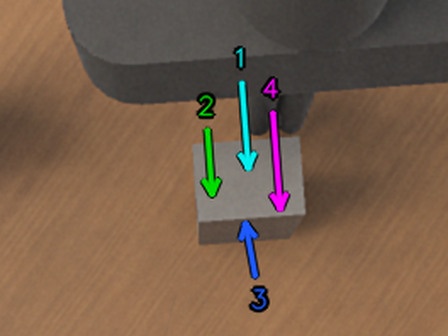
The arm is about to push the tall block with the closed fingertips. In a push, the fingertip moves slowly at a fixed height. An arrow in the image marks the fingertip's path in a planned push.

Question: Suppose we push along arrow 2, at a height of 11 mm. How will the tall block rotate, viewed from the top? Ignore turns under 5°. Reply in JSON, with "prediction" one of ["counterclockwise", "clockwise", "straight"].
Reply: {"prediction": "counterclockwise"}
